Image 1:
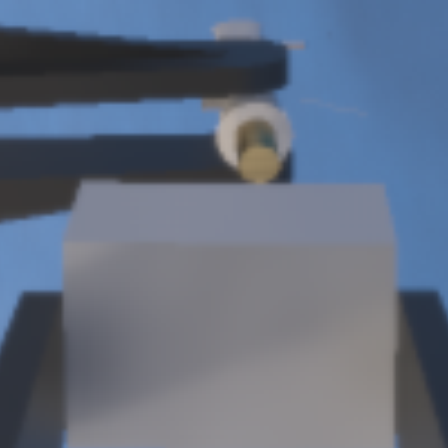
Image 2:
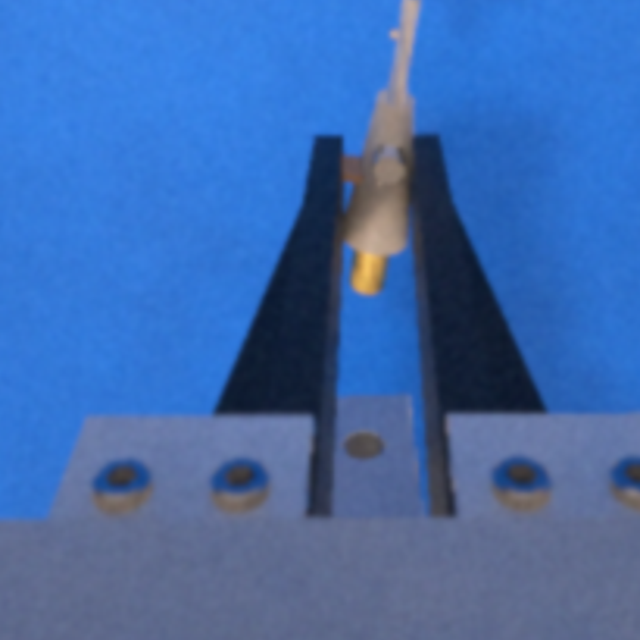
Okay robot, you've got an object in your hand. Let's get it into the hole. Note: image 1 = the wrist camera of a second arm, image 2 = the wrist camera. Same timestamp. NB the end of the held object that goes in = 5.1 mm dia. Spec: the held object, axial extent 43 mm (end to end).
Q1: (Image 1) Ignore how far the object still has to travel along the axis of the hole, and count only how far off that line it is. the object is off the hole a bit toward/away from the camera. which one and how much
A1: toward, 0.7 mm
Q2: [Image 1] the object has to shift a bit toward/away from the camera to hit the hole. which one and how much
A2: away, 0.7 mm
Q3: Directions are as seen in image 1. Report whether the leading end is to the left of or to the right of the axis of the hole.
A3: Left
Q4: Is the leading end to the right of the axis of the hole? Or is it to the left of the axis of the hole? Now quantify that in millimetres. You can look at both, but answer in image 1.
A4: 1.0 mm left
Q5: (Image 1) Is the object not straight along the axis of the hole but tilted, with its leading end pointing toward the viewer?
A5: No
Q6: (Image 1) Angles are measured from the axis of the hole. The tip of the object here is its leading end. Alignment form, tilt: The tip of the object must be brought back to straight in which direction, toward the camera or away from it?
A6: The tip must be brought back 9° toward the camera.
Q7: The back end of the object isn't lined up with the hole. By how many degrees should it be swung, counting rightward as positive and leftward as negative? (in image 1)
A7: +4°
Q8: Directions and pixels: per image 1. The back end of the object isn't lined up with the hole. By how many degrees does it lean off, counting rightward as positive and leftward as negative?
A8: -4°
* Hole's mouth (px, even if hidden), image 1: (269, 250)
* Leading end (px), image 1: (259, 164)
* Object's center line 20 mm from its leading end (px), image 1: (248, 94)
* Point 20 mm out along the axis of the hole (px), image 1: (268, 185)
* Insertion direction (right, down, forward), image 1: [-0.02, 0.19, -0.98]
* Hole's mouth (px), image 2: (363, 444)
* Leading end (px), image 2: (366, 283)
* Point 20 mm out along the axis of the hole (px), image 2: (362, 315)
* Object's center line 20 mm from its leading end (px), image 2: (387, 151)
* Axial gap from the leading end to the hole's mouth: 25.3 mm
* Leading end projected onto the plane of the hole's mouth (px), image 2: (368, 449)
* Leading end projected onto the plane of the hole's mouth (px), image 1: (259, 243)
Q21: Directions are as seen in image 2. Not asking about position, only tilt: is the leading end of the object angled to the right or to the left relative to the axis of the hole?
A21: Left
